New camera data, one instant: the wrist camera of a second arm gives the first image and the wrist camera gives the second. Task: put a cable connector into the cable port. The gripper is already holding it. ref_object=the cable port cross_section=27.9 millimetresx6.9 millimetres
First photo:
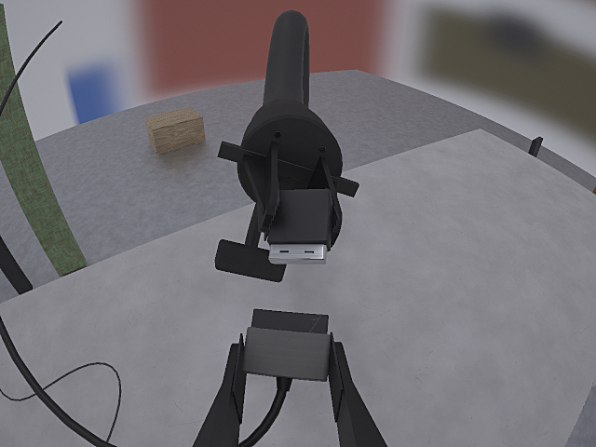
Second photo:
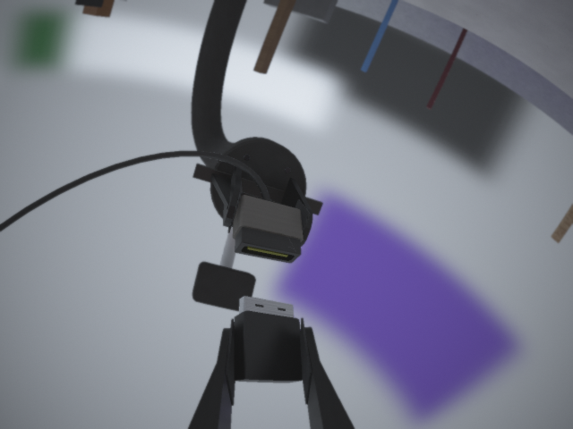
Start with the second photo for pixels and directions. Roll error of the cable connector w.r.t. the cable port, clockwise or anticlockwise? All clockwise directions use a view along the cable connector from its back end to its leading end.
Clockwise
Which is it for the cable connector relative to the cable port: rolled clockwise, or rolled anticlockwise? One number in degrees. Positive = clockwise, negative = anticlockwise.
7
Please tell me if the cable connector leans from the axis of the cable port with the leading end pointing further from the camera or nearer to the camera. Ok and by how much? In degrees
0°
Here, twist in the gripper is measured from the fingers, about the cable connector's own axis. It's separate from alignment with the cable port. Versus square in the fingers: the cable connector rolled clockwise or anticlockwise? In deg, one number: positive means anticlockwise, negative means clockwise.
-30
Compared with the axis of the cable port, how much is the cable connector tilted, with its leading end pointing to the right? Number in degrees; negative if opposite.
0
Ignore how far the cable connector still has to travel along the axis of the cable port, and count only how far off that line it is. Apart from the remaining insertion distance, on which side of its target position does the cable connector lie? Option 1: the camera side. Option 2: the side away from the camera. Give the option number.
2
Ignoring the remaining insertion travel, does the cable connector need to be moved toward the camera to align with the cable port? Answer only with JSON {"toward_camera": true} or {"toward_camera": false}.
{"toward_camera": true}
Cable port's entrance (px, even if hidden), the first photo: (291, 315)
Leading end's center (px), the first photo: (297, 261)
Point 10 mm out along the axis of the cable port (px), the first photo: (294, 294)
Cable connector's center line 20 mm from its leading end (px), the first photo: (301, 225)
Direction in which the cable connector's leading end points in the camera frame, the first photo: [-0.10, 0.86, -0.50]
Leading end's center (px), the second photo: (267, 302)
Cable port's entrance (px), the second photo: (268, 253)
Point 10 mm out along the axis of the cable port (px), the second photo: (268, 271)
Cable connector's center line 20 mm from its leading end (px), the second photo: (268, 342)
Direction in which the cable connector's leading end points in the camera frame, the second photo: [-0.04, -0.81, 0.58]
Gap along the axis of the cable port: 25.3 mm
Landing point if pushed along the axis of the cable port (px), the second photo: (266, 255)
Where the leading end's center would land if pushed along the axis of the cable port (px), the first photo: (291, 313)
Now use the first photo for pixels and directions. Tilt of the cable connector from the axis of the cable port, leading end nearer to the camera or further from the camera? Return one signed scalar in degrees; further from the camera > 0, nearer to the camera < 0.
0
